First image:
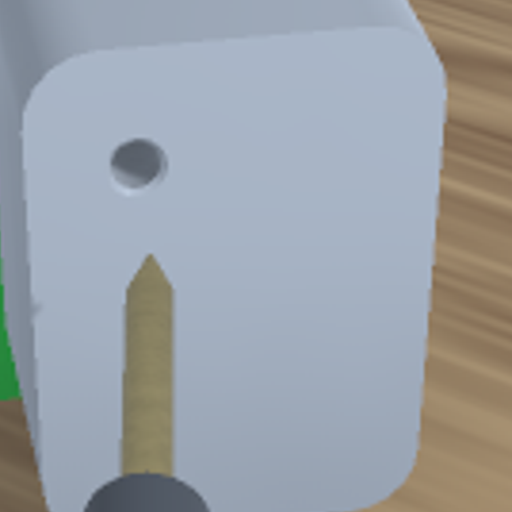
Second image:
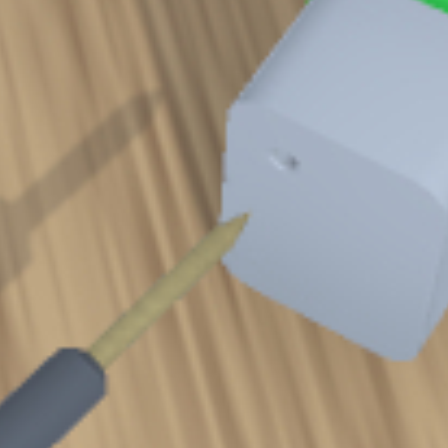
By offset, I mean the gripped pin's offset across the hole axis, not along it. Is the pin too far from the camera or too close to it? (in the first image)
Too far from the camera, by 3.4 mm.
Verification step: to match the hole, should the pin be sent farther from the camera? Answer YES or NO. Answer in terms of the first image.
NO
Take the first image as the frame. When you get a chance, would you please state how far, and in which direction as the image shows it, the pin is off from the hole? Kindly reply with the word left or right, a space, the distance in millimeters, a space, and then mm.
left 1.3 mm
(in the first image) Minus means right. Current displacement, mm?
1.3 mm
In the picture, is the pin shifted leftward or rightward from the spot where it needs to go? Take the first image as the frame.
It's shifted leftward.
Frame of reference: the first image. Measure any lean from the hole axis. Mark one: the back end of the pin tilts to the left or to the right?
left
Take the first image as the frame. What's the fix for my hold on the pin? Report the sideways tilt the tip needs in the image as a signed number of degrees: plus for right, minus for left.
-10°
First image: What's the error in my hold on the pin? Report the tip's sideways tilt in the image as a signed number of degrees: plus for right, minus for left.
10°
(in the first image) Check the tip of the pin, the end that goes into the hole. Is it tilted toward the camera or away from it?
Away from it
